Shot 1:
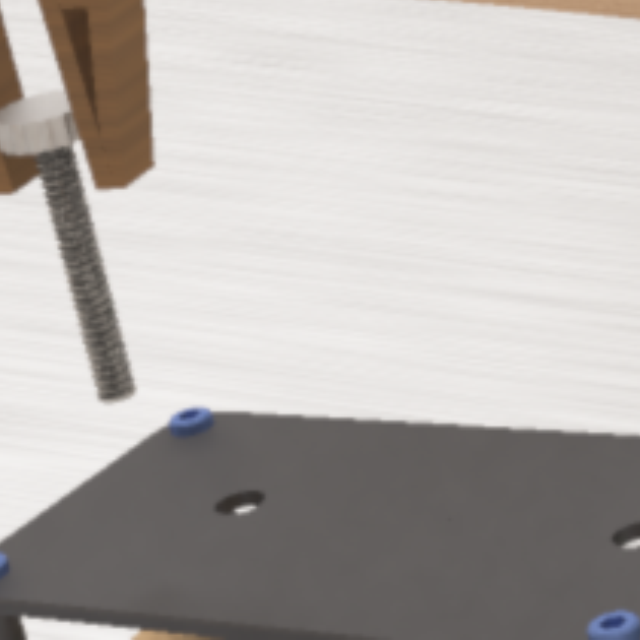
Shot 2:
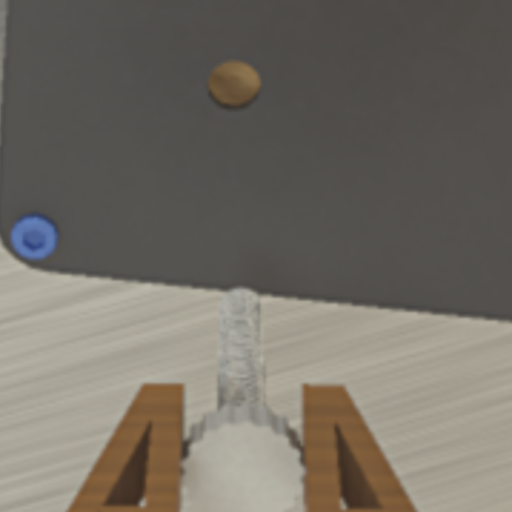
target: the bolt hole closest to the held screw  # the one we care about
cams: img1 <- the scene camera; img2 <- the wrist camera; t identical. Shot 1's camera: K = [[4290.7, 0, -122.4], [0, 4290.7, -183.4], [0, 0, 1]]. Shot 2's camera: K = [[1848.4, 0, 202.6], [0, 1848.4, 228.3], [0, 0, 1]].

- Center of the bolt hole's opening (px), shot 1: (239, 502)
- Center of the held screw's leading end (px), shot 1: (117, 395)
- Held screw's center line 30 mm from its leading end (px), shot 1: (55, 156)
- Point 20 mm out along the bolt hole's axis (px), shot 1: (196, 351)
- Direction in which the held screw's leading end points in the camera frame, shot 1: [0.25, 0.95, 0.19]
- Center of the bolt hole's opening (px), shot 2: (233, 86)
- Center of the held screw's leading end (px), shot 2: (239, 306)
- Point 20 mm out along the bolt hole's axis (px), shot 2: (232, 151)
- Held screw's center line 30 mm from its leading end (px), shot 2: (242, 442)
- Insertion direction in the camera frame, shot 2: [0.02, -0.43, 0.90]
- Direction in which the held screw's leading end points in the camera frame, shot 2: [0.01, -0.41, 0.91]
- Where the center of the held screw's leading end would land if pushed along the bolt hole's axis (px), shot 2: (240, 220)
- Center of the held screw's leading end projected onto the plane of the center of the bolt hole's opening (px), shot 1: (168, 571)
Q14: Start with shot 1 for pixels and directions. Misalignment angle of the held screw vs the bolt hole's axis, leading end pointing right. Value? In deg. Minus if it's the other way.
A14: -1
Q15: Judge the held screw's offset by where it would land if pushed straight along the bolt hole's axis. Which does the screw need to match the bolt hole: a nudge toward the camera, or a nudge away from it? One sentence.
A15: It needs a nudge away from the camera.
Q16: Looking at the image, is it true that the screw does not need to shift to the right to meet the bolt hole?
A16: No
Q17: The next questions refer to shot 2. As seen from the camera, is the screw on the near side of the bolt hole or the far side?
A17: far
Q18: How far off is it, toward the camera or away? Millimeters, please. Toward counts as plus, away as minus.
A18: -17.9 mm
